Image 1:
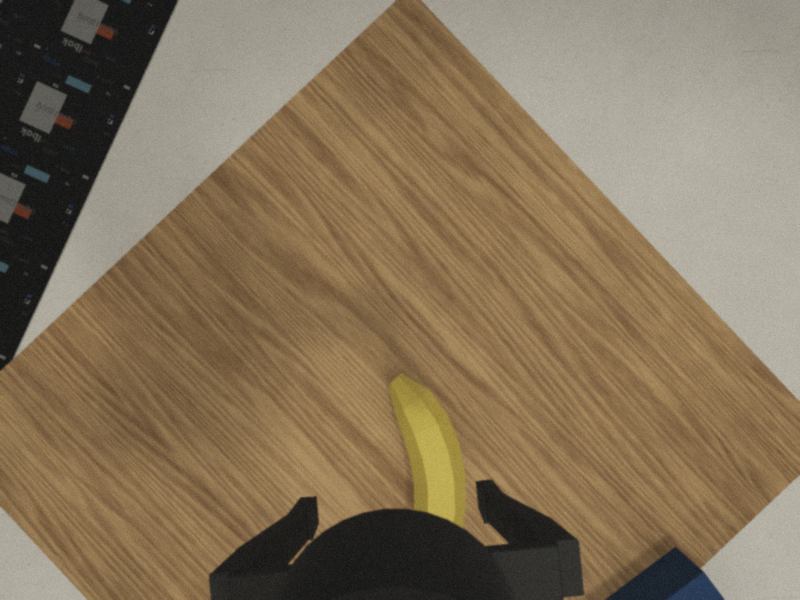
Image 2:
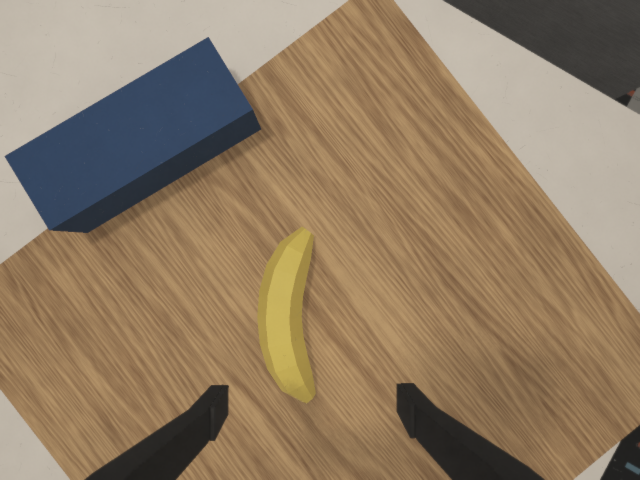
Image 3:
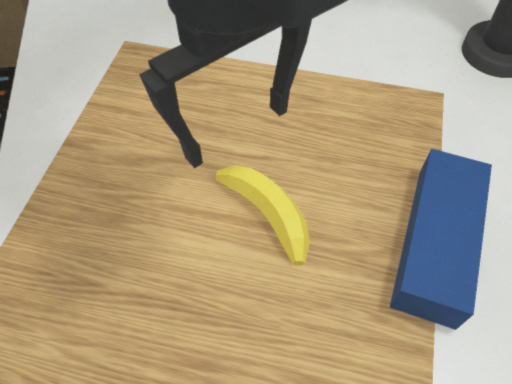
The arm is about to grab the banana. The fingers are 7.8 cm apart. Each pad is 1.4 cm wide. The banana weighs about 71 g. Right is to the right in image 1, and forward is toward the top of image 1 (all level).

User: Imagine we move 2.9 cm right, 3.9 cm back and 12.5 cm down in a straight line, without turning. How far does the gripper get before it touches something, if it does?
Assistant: About 12.8 cm
